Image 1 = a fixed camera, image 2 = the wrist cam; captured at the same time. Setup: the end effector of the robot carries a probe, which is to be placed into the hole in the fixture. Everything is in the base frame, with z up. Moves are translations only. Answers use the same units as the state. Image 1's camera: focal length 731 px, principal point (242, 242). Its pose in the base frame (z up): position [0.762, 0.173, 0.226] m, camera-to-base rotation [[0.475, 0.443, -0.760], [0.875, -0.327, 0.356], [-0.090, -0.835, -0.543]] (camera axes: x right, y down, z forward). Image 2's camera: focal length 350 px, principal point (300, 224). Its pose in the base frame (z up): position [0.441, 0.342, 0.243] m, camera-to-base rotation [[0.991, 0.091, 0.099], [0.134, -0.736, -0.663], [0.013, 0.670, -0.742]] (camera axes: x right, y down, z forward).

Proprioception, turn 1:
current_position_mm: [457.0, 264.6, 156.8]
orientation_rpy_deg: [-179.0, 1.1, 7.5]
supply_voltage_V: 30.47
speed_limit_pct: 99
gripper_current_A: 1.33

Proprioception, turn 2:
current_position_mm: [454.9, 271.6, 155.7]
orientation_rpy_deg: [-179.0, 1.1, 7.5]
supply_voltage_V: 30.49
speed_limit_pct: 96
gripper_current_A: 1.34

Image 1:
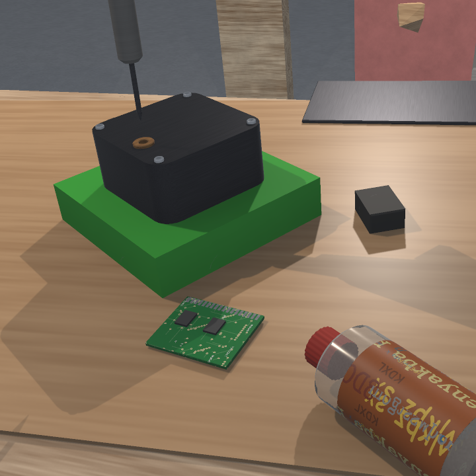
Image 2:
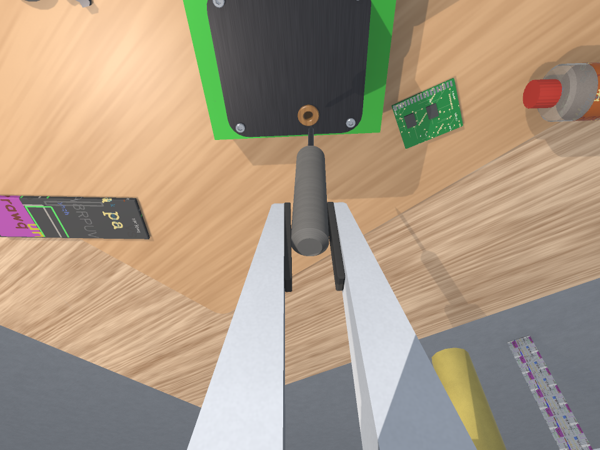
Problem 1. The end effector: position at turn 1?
[457.0, 264.6, 156.8]
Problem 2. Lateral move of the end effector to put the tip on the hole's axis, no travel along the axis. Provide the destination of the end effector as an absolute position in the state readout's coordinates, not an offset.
[454.1, 271.3, 155.7]
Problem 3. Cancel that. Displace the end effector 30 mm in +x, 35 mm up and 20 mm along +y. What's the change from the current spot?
[30.0, 20.0, 35.0]
